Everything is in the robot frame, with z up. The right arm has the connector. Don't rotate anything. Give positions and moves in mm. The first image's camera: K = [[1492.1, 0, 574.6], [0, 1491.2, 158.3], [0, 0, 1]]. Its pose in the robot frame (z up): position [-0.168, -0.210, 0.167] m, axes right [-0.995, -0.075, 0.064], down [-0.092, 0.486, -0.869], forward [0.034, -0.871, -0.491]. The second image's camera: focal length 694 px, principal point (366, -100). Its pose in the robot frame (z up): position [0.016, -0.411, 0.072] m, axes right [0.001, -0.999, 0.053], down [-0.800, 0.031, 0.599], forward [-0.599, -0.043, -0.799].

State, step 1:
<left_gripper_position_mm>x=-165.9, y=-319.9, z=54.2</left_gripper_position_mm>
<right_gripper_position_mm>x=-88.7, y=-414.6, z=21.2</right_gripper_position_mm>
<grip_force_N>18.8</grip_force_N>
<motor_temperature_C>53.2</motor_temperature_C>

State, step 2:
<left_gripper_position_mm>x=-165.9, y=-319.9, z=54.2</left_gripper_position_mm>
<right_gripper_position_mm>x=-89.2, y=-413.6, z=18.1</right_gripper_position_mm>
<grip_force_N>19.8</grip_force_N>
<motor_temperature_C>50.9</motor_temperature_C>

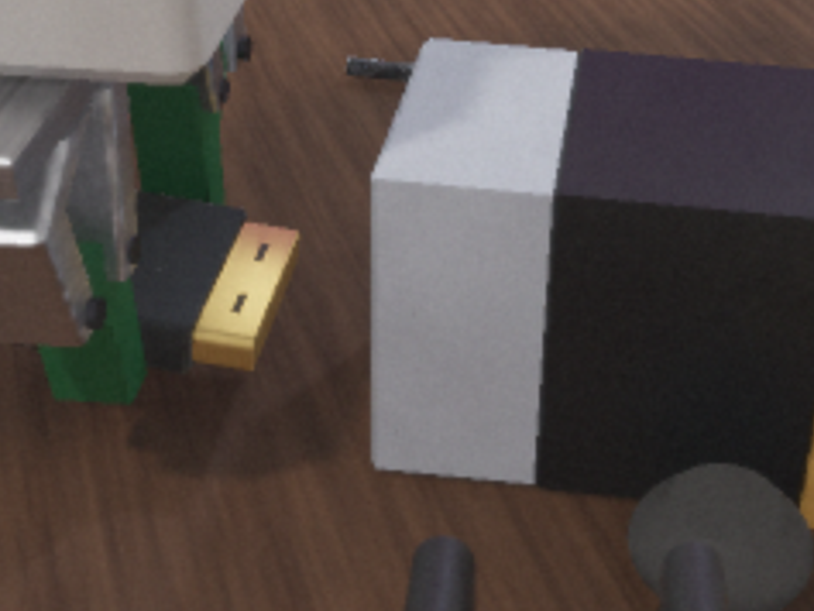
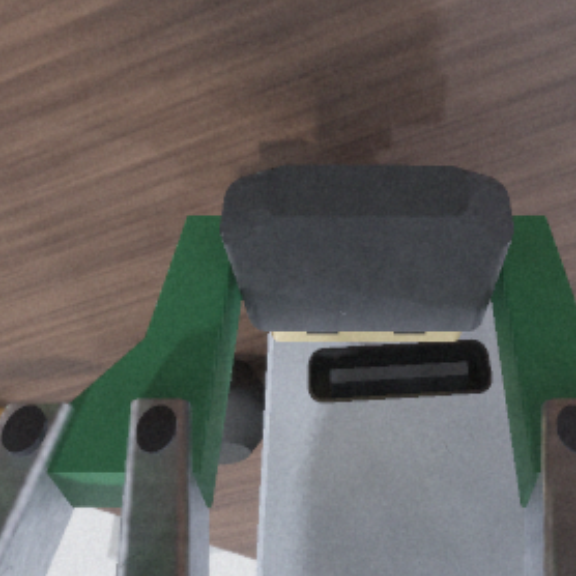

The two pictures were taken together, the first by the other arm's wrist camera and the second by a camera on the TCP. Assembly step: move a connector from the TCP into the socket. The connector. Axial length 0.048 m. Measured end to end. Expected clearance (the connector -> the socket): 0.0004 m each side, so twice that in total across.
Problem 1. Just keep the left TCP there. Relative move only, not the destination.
x=0.0, y=0.0, z=0.0

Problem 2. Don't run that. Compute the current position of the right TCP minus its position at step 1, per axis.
x=-0.5, y=1.0, z=-3.1
